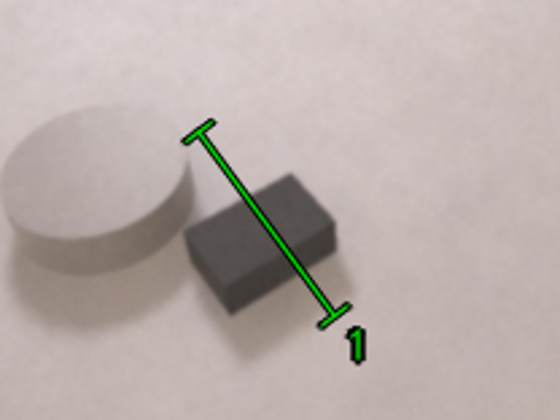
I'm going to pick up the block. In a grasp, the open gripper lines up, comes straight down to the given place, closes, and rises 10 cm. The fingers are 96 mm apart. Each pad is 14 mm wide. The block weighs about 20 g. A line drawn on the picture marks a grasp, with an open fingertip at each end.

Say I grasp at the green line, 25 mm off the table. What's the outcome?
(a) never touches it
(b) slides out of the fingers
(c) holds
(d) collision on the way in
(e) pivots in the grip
a
